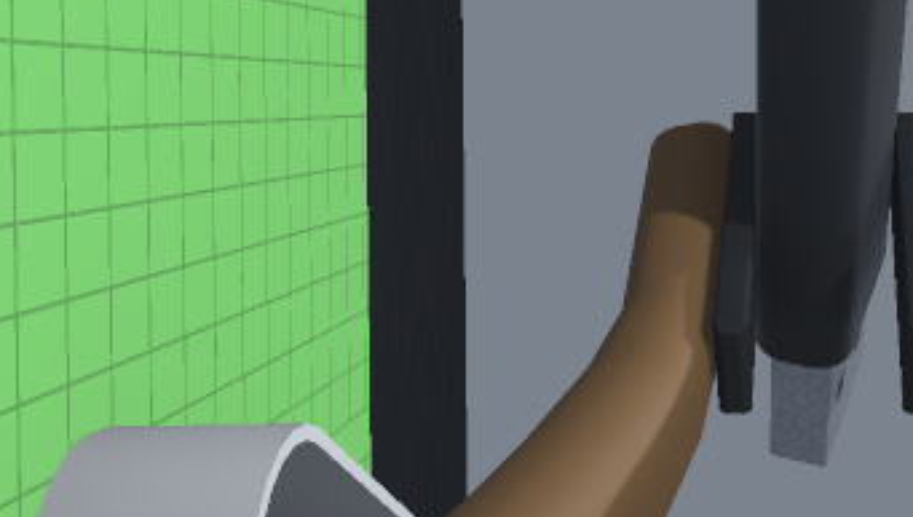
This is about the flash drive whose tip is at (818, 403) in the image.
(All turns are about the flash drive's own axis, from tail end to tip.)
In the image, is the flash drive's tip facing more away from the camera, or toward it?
away
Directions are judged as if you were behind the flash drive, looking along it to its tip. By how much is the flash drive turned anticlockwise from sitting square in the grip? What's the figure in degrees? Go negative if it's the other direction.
-15
